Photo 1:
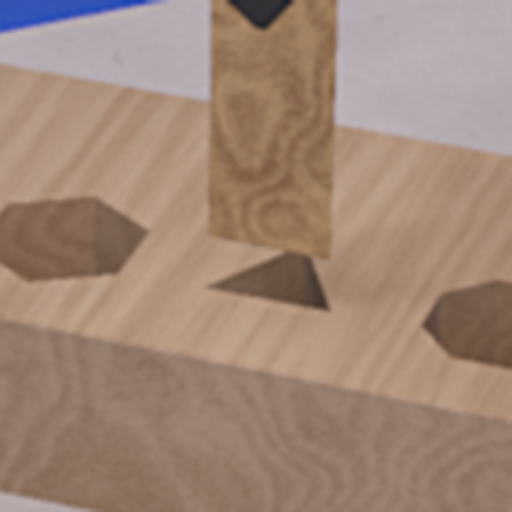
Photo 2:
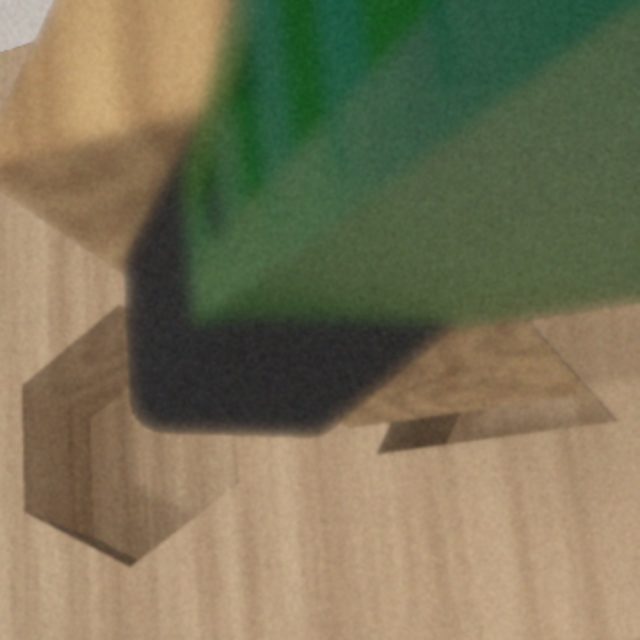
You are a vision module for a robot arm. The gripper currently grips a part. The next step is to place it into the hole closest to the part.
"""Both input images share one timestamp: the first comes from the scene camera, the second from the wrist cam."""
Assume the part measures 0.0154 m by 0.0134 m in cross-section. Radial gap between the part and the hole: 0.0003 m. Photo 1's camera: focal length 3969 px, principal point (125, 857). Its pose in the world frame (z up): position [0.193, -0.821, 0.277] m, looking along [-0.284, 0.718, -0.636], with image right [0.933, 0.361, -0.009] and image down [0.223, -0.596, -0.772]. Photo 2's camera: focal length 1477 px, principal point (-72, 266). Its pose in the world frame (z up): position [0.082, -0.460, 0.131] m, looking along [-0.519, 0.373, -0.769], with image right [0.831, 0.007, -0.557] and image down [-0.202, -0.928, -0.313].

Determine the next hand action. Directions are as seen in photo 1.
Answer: It's lined up and straight, so slide it straight in.
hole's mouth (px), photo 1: (280, 280)
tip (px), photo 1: (281, 232)
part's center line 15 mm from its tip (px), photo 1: (284, 121)
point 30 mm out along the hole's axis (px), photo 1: (284, 57)
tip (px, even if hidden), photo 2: (458, 350)
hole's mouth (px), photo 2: (483, 373)
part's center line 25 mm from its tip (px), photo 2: (331, 226)
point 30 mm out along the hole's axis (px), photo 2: (338, 235)
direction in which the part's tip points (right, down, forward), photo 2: [0.55, 0.31, 0.77]
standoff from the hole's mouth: 7 mm
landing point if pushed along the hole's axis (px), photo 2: (485, 375)
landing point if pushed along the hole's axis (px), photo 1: (280, 281)
